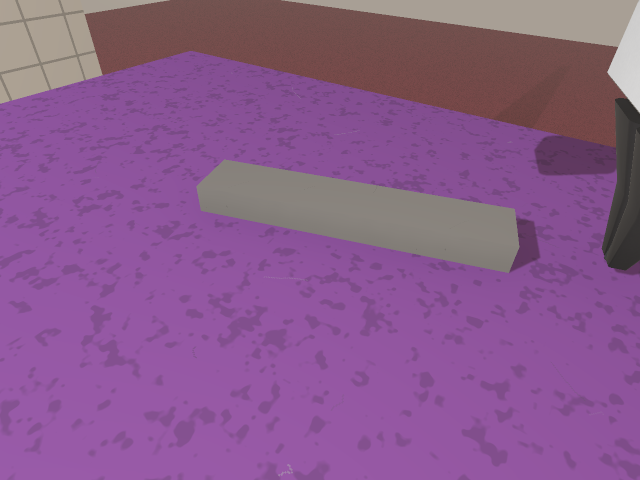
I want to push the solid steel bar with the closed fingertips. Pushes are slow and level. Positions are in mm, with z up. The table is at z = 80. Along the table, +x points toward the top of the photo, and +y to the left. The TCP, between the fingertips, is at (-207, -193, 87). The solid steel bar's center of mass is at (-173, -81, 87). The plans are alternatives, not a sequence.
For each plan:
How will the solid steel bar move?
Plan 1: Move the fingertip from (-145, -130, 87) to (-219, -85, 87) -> It slides, and turns clockwise by about 45° (seen from above).
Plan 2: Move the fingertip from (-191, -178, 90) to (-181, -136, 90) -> It slides along with almost no turn.
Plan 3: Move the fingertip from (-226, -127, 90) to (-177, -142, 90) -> It slides, and turns counterclockwise by about 20° (seen from above).
